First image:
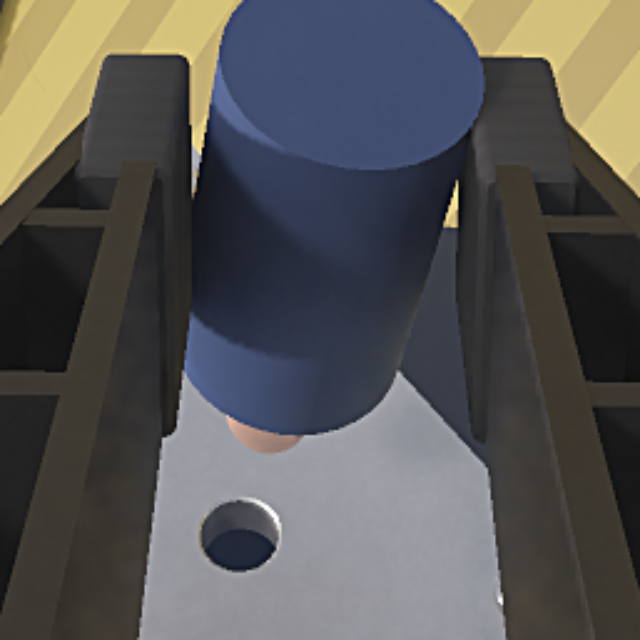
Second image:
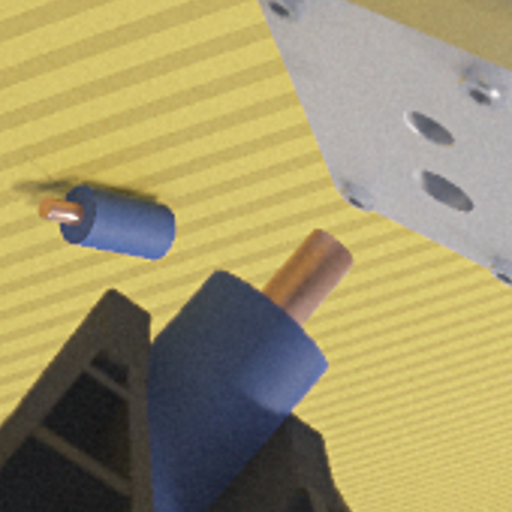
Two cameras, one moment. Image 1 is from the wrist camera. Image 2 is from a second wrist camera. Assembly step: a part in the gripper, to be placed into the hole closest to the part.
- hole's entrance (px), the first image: (239, 534)
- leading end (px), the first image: (266, 419)
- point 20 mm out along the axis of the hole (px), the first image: (233, 412)
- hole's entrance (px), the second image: (429, 129)
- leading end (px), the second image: (334, 246)
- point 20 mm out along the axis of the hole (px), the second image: (351, 255)
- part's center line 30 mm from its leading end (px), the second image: (176, 427)
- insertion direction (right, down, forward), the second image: [0.55, -0.83, 0.11]
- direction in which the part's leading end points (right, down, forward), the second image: [0.67, -0.73, 0.14]
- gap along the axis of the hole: 21 mm
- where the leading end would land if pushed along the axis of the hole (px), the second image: (416, 115)
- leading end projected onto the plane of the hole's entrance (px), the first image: (270, 545)
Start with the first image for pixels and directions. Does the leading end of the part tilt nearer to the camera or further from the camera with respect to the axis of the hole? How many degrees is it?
further, 1°
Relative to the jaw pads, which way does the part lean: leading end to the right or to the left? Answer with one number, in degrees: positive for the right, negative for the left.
-8
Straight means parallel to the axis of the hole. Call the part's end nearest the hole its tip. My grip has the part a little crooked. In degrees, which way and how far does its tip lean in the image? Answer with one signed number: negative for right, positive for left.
8°
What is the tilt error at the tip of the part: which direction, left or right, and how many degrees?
Left, 8°
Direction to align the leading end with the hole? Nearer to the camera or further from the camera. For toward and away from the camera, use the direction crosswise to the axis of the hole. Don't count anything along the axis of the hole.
further
